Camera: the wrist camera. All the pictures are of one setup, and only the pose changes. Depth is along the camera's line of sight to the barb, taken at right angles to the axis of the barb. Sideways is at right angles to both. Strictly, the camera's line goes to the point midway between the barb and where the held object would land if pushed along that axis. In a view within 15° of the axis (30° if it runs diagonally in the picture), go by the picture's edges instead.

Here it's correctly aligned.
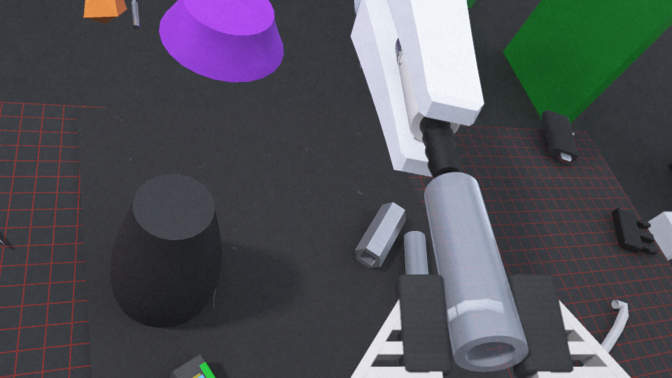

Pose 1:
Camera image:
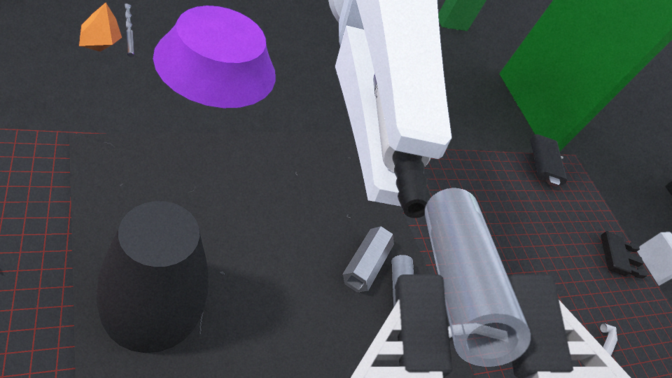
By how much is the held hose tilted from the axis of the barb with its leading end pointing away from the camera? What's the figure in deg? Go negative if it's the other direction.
11
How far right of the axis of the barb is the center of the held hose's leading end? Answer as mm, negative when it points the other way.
9.4
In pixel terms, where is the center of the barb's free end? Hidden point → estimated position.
(416, 208)

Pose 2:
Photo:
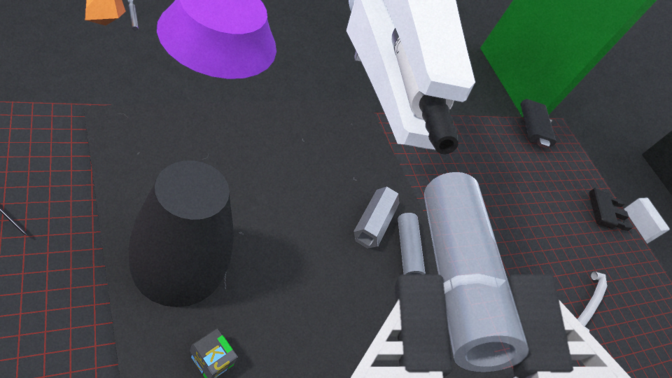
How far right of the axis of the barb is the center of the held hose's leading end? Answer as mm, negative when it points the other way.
-2.8
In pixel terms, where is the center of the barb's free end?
(446, 145)

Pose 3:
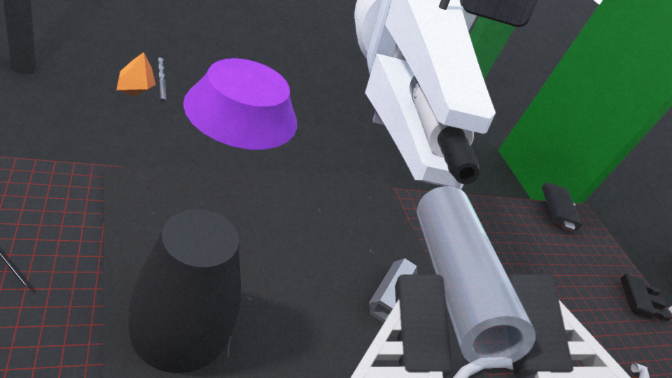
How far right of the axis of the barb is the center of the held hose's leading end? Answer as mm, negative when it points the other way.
-9.9
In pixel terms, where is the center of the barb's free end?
(467, 173)

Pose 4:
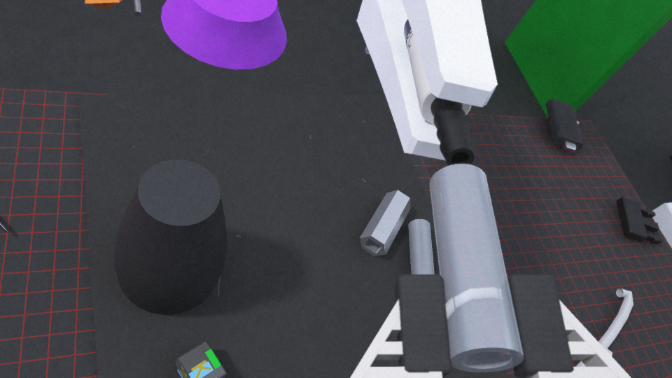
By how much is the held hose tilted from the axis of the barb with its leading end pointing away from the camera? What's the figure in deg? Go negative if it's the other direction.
-7
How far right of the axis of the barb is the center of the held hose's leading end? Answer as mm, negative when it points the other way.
-2.2
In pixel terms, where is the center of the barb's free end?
(460, 158)

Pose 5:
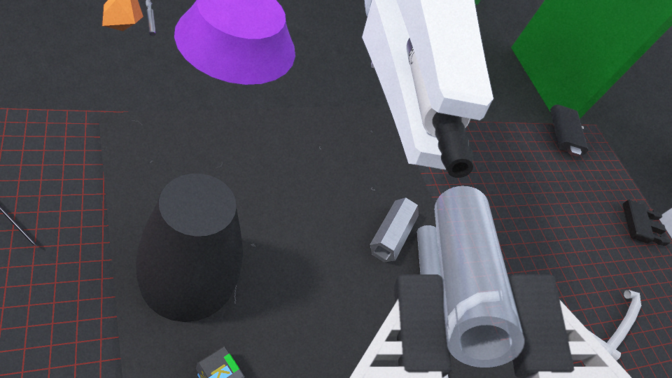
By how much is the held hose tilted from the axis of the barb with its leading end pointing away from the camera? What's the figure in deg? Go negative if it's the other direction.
13
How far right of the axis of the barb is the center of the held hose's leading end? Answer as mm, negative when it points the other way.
-2.5
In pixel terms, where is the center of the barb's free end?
(460, 168)
